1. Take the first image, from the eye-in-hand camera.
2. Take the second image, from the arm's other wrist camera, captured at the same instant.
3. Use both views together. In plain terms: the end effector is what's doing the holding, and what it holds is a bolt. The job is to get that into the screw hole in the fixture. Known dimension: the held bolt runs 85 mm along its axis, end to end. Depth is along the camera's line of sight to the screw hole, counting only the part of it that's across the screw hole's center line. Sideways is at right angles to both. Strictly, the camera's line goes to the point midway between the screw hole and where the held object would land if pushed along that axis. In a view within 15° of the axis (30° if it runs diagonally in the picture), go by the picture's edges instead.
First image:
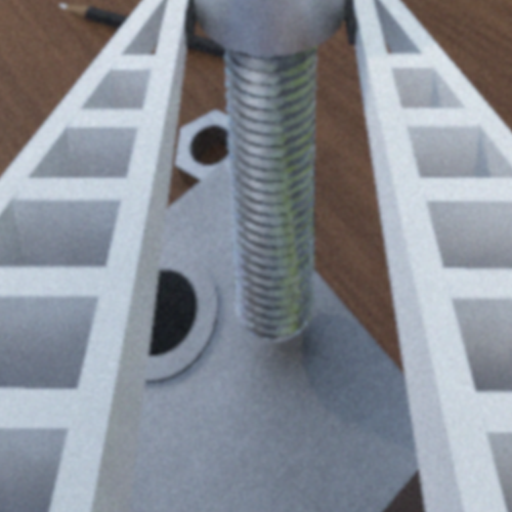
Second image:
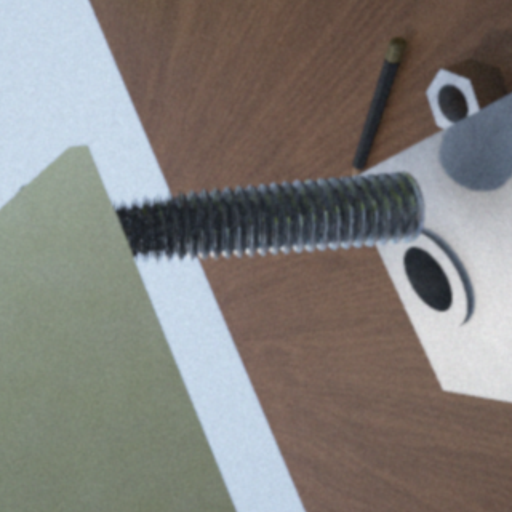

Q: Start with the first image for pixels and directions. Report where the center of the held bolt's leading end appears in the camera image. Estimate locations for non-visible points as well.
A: [274, 305]
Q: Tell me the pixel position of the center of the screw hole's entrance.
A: [158, 311]
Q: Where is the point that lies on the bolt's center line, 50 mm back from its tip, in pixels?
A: [271, 103]
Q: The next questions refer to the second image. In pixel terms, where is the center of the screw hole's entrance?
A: [426, 279]
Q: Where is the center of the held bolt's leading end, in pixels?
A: [408, 206]
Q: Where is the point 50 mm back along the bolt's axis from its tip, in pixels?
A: [177, 227]
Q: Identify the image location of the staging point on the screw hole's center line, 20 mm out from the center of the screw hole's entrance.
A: [353, 308]
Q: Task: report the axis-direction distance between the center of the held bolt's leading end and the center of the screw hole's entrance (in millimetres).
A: 7 mm
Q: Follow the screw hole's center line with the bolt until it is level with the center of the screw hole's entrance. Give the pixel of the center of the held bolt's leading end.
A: [438, 194]
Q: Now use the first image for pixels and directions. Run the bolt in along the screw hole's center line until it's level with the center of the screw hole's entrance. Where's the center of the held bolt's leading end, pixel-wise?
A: [280, 322]
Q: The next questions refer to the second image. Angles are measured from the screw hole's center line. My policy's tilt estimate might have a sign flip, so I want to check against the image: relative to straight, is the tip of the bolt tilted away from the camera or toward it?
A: The tip is tilted toward the camera.
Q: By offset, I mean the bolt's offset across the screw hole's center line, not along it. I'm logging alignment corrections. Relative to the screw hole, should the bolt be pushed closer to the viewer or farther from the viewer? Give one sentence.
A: It should be pushed farther from the viewer.
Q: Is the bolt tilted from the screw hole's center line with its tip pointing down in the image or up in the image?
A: Down
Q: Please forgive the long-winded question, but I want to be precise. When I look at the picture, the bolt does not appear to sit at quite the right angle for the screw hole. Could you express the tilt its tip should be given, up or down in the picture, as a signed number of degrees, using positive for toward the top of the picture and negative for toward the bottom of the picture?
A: +17°
